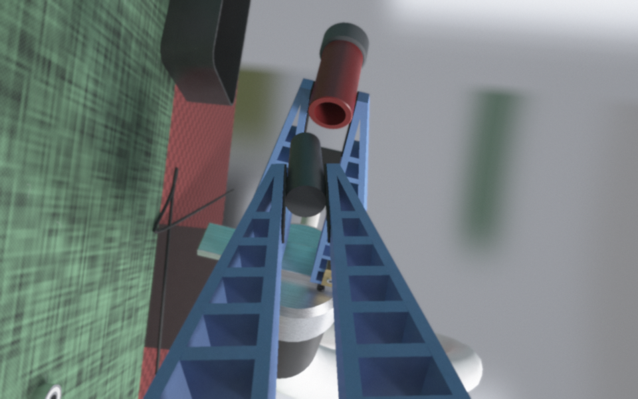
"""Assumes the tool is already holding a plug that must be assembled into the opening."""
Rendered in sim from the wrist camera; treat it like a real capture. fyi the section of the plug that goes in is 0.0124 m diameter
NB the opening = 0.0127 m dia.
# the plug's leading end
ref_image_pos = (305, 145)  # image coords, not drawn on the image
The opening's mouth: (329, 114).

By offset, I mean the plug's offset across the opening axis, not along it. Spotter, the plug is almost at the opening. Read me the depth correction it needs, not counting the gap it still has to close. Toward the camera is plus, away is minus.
+1.6 mm

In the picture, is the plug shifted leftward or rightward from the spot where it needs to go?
It's shifted leftward.

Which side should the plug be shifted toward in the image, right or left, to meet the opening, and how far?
Right, 6.4 mm

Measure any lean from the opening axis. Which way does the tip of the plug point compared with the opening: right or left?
Left

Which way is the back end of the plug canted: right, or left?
It's canted right.

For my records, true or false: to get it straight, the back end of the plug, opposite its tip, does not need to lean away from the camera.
False

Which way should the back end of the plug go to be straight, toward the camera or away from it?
Away from the camera, by 19°.
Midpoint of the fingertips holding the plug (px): (305, 171)
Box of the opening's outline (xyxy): [314, 102, 345, 125]
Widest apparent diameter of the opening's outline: 32 px
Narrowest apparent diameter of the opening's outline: 23 px
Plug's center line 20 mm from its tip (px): (305, 176)
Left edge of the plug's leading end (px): (290, 142)
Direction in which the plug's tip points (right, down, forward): [-0.03, -0.63, 0.78]
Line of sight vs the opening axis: 46 degrees
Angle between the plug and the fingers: 0 degrees

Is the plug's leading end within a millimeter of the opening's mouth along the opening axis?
No
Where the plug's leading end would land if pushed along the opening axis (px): (313, 112)
